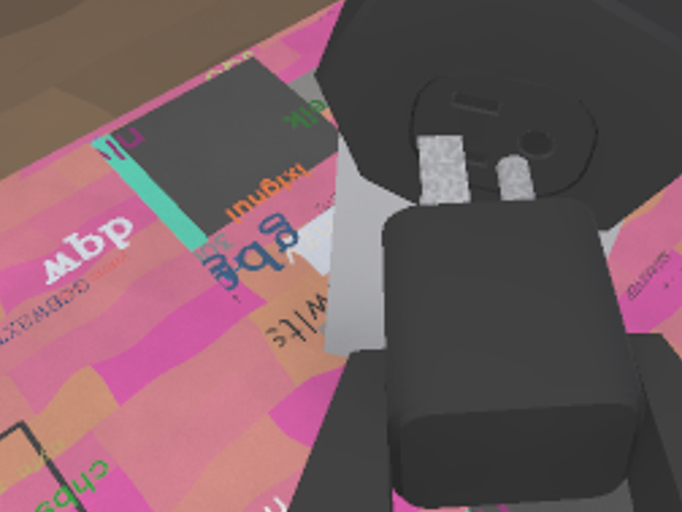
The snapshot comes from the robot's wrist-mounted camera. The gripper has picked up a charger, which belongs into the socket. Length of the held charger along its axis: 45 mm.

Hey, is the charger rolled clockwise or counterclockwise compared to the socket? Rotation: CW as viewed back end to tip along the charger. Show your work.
Across its tip, its midline runs from (419, 169) to (527, 163)
Matched to the socket, that would run from (419, 164) to (526, 168)
So it's rolled about 8° counterclockwise
Answer: Counterclockwise
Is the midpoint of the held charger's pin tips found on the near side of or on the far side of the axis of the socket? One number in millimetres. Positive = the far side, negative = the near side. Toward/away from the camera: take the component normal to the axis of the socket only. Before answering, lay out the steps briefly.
Tip at (473, 166), socket at (500, 137)
Gap along the axis ≈ 10.6 mm
Pushed straight in, it lands at (482, 117)
Its miss has a component of 17.1 px to the near side
Scale that way ≈ 4.28 px/mm
Offset = 17.1 / 4.28 = 4.0 mm
Answer: -4.0
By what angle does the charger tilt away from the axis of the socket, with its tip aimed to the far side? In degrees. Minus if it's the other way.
5
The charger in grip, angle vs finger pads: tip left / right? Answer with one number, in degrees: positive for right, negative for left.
0
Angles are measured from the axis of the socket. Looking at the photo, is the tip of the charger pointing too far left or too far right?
It's pointing too far left.
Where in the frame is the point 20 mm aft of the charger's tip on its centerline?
(489, 273)
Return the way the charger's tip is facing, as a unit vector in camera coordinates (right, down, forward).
[-0.06, -0.61, 0.79]
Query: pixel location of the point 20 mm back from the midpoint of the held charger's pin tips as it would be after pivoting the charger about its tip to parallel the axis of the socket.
(452, 277)
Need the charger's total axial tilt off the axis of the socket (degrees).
15
